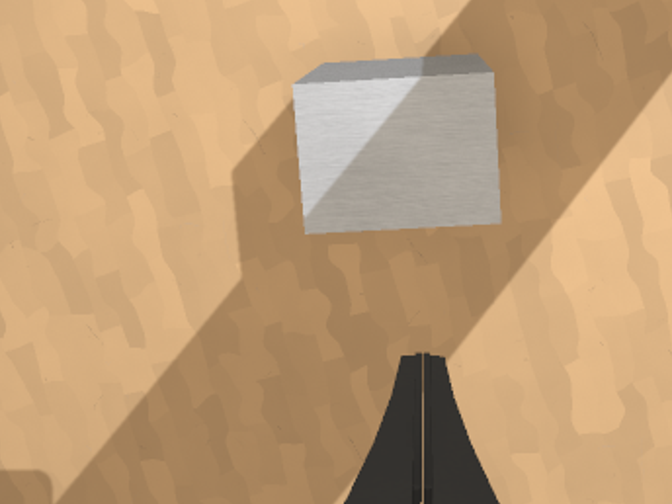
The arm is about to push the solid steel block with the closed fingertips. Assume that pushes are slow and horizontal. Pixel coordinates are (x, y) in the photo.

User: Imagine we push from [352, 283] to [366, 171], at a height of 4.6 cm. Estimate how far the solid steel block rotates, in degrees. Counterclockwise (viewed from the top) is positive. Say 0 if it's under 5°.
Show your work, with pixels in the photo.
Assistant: In the photo, it goes mostly up.
The center of mass is at [401, 133]. Projected to the push's height, it's at [400, 137].
The push's line passes left of the center of mass.
Pushing up, left of the center of mass, turns it clockwise.
Answer: -12
